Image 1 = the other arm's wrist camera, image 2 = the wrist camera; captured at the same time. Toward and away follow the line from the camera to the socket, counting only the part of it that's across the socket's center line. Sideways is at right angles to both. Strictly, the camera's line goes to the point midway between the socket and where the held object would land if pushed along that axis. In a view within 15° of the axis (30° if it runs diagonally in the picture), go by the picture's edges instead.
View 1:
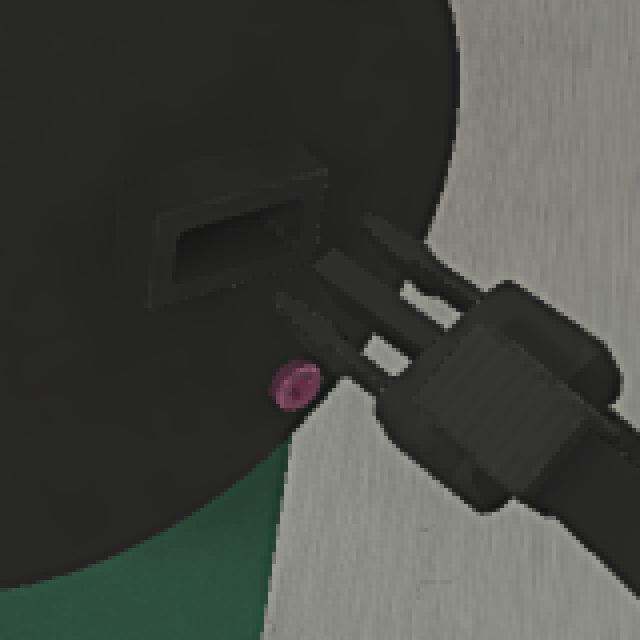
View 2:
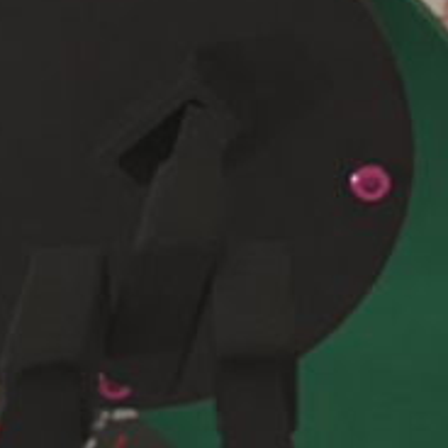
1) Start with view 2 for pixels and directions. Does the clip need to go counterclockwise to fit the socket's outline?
No

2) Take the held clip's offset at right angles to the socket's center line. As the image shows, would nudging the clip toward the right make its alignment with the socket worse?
Yes

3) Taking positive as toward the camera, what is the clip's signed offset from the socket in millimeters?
+4.3 mm

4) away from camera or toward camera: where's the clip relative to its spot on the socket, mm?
toward camera, 4.3 mm

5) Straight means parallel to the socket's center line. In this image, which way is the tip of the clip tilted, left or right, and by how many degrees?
Right, 5 degrees

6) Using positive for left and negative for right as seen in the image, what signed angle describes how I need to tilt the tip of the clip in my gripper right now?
5°

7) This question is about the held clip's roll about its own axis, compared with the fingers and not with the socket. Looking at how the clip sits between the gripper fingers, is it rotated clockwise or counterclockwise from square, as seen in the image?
Clockwise

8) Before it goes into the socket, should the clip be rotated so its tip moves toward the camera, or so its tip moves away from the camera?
It should be rotated so its tip moves toward the camera.
